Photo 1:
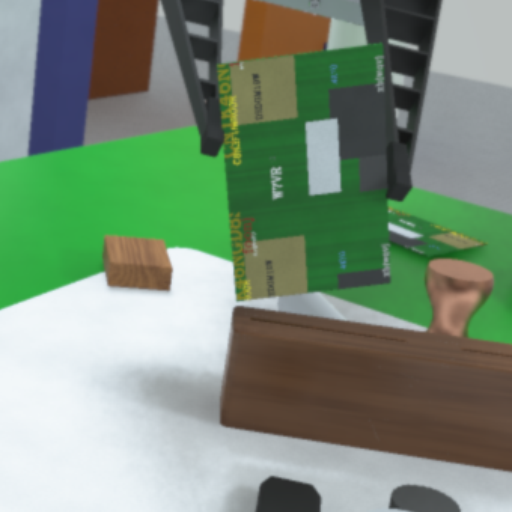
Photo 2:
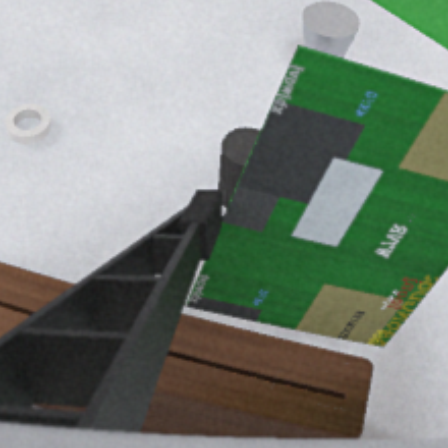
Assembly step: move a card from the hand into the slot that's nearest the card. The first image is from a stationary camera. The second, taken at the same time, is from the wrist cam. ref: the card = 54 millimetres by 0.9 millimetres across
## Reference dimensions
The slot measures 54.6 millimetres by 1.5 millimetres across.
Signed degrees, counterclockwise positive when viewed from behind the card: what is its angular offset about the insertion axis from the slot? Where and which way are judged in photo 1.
+10

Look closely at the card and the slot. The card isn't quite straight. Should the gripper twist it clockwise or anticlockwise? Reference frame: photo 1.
clockwise

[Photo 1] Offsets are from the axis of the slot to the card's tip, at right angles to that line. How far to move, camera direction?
8 mm away from the camera.

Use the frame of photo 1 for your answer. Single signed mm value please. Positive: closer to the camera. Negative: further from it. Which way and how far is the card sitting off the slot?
8

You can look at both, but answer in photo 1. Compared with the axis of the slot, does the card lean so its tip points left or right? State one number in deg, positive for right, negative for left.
11

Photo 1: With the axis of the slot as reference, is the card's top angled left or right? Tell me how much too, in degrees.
11° left

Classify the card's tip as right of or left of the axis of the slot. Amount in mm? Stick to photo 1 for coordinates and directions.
7 mm left

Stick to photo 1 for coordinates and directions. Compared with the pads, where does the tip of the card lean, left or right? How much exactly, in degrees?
21° right

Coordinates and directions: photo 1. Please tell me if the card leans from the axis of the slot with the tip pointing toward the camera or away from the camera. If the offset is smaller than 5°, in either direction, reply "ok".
away
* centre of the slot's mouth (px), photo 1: (327, 329)
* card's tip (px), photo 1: (312, 292)
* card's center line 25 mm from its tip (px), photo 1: (309, 226)
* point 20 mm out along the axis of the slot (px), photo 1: (336, 277)
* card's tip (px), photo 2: (287, 327)
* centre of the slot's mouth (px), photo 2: (246, 372)
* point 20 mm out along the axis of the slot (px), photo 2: (252, 336)
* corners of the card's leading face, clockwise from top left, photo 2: (191, 305), (378, 344), (378, 347), (191, 308)
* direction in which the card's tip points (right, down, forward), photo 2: [-0.36, 0.66, 0.65]
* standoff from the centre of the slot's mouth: 16 mm
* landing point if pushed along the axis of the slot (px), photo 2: (281, 356)
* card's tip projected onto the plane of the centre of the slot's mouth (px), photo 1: (306, 334)

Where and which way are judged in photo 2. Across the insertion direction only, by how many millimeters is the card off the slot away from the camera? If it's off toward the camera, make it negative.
+7 mm

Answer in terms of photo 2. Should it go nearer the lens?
Yes
